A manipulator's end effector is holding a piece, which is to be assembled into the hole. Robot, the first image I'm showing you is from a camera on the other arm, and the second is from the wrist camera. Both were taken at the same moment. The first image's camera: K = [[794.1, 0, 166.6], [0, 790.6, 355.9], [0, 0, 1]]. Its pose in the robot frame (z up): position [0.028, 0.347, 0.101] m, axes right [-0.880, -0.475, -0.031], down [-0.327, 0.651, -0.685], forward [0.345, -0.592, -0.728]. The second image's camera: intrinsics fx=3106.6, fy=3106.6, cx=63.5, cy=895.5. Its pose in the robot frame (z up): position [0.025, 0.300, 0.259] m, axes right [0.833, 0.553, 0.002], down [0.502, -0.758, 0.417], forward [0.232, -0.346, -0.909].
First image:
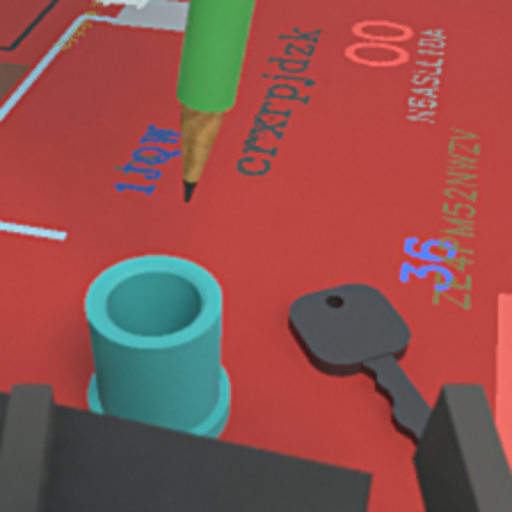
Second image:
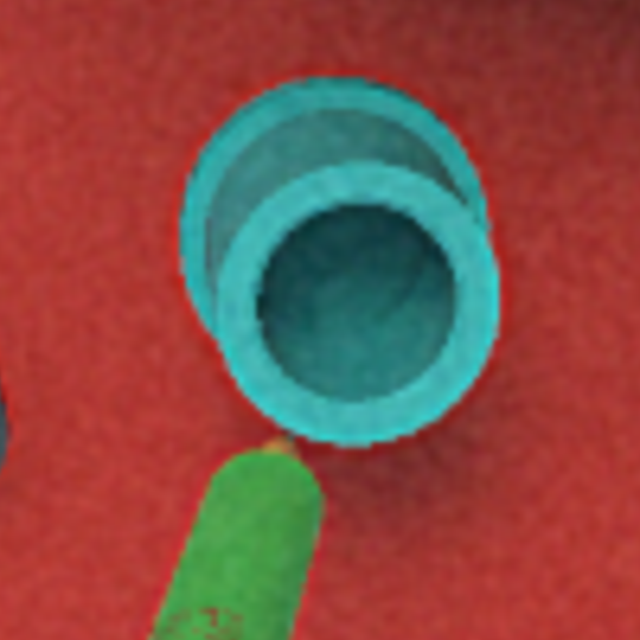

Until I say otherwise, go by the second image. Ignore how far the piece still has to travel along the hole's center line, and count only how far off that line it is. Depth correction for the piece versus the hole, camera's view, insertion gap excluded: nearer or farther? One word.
nearer
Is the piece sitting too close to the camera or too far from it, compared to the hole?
Too far
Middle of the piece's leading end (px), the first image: (186, 201)
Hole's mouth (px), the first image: (153, 299)
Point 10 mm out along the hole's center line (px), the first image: (151, 253)
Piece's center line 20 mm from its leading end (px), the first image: (207, 86)
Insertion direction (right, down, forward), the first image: [0.03, 0.68, 0.73]
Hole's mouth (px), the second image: (357, 306)
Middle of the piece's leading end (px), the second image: (287, 437)
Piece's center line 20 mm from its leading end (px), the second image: (261, 514)
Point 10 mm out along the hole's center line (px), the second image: (369, 337)
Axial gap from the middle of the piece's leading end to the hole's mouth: 15 mm
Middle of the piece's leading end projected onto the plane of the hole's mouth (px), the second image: (274, 386)
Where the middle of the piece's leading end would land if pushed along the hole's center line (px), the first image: (188, 270)
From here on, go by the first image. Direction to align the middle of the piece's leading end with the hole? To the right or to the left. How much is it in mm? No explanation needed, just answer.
Left, 6 mm
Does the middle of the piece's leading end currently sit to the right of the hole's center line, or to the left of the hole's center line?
Right
